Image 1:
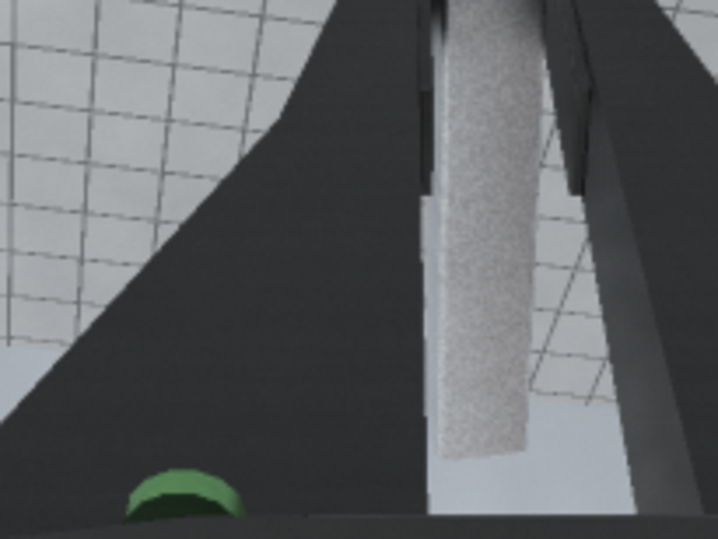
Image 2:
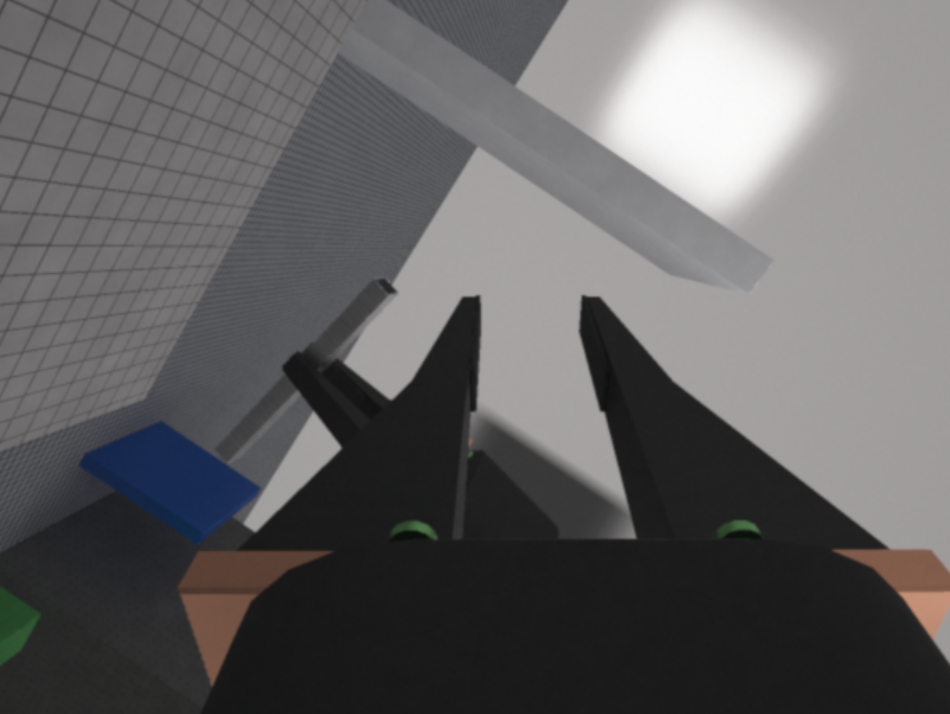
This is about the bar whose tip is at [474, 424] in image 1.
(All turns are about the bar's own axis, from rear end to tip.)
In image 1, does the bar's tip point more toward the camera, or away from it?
Away
